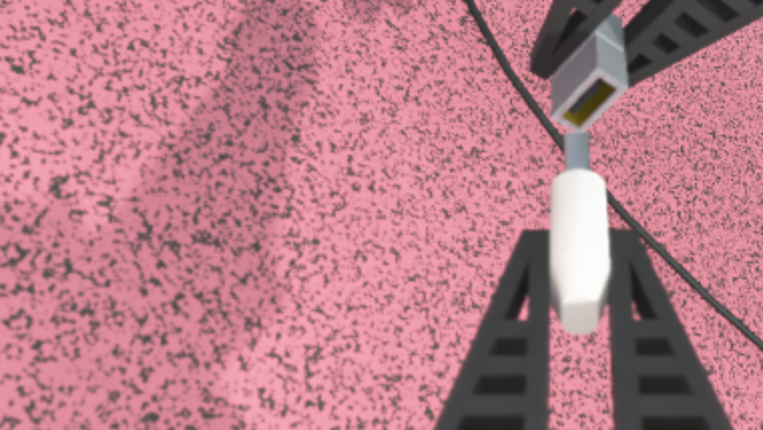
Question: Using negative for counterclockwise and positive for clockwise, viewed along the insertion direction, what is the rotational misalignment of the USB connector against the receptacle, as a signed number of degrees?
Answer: -38°

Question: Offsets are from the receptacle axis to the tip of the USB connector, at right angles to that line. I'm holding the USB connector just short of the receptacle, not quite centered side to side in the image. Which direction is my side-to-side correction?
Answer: Rightward.

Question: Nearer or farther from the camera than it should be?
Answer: nearer

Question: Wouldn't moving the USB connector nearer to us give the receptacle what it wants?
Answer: No

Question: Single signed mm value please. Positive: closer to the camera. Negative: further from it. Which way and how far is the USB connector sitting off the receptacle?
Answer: 4.7

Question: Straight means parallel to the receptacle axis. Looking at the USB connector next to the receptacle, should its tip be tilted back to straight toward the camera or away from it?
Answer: Its tip should be tilted back away from the camera.

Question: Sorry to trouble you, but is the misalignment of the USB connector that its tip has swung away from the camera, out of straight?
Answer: No

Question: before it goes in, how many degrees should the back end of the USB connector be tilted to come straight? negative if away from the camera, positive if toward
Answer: +5°
